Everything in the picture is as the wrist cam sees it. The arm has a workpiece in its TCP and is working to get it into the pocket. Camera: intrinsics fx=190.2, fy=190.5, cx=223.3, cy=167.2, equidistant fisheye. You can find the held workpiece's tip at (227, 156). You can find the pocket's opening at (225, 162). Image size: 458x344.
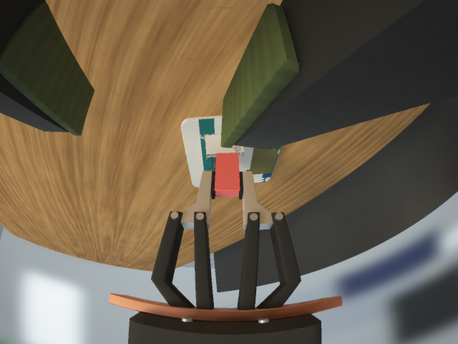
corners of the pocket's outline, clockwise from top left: (212, 158), (237, 156), (236, 166), (213, 168)
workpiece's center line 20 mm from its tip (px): (227, 178)
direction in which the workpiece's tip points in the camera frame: [0.02, -0.78, 0.62]
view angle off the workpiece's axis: 48°
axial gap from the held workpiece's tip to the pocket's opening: 7.2 mm
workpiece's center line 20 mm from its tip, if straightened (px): (230, 178)
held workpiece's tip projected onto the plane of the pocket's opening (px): (226, 149)

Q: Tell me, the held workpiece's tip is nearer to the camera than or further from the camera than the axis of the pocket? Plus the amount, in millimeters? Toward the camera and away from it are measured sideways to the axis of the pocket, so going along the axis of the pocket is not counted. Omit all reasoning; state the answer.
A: 15.2 mm nearer

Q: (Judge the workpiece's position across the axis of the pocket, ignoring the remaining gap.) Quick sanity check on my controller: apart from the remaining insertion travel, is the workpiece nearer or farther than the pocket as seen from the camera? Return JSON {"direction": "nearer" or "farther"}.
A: {"direction": "nearer"}

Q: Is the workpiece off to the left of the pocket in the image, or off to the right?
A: It's off to the right.

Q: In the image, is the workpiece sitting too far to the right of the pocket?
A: Yes

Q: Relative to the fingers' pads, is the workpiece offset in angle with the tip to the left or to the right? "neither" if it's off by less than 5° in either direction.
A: neither

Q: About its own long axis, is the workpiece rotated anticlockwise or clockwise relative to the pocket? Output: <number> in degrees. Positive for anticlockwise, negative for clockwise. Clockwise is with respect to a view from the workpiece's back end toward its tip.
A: +1

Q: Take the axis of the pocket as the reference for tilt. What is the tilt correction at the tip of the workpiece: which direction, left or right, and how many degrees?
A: Left, 7°

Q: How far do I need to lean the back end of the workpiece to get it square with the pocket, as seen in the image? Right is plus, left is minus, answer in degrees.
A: 7°
